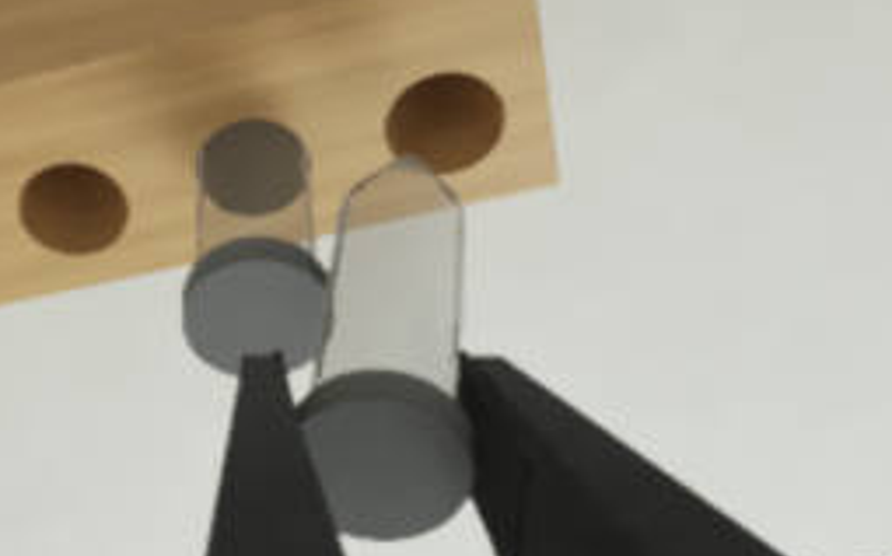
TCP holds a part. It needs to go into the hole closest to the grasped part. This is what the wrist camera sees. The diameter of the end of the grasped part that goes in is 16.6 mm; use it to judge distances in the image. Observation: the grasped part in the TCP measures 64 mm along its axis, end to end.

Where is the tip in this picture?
(406, 167)
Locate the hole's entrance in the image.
(444, 125)
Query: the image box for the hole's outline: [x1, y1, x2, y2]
[384, 72, 505, 174]
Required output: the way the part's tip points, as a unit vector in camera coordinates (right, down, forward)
[0.20, -0.63, 0.75]
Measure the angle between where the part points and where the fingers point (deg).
19 deg
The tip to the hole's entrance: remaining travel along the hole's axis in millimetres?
10.6 mm
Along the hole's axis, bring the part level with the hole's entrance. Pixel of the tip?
(399, 126)
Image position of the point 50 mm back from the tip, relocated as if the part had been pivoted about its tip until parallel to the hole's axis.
(448, 412)
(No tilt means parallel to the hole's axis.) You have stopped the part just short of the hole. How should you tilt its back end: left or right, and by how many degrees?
Right, 7°
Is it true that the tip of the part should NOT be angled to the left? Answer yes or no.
no
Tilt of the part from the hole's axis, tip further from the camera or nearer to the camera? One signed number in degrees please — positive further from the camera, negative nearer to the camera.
5
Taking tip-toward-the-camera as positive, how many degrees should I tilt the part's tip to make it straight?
5 degrees
